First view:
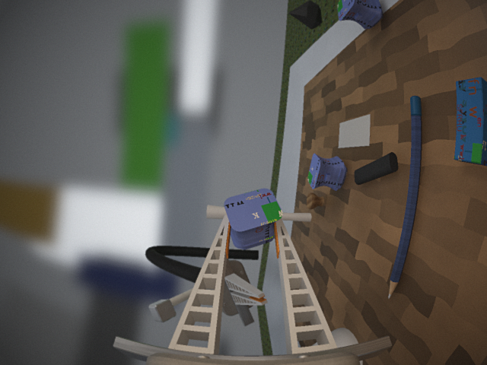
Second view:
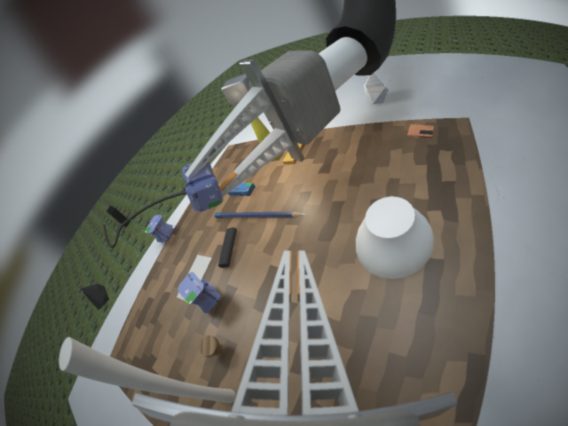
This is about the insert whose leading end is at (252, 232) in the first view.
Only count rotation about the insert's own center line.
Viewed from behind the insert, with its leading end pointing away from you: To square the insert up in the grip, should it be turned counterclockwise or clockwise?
clockwise
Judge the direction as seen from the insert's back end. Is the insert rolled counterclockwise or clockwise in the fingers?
counterclockwise
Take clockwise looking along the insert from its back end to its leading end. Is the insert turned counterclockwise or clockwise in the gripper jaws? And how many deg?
counterclockwise, 19°
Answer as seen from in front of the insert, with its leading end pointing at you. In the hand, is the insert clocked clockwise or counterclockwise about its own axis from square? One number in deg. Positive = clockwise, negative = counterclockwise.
19
